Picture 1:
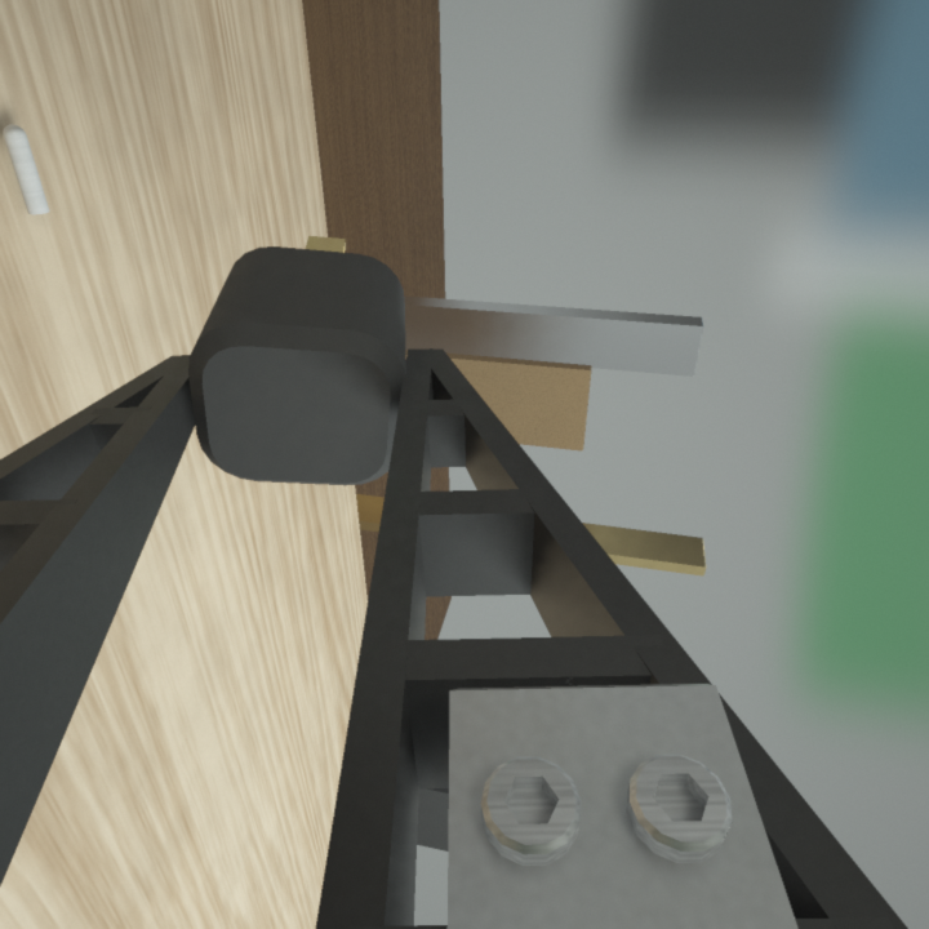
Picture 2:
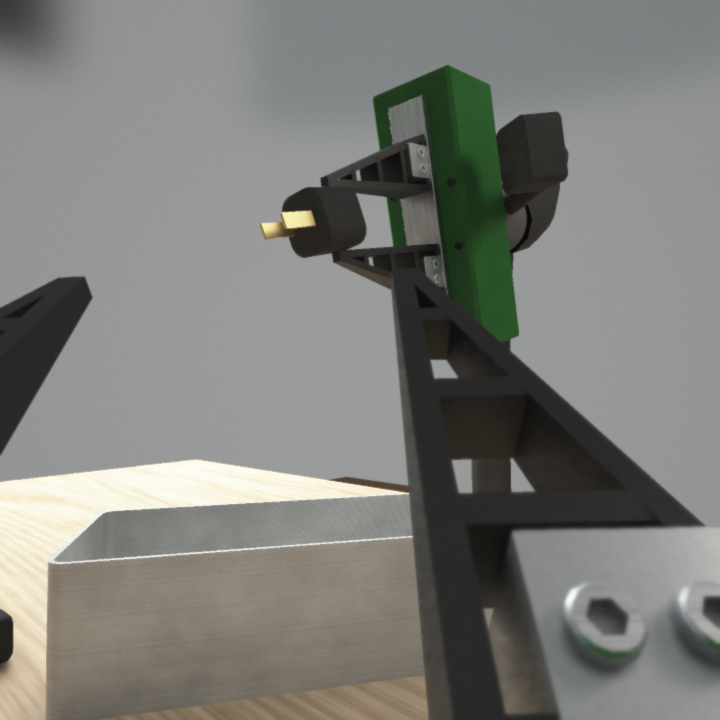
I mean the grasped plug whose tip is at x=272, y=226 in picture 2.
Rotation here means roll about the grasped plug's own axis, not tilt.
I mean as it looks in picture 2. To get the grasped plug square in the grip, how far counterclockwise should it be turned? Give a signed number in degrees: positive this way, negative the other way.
-8.3

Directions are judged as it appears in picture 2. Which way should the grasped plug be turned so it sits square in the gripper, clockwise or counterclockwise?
Clockwise

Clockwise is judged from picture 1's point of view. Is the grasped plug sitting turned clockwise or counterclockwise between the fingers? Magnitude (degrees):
Clockwise, 8.3 deg

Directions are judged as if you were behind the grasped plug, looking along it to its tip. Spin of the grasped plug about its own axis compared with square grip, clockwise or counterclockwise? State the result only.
Clockwise
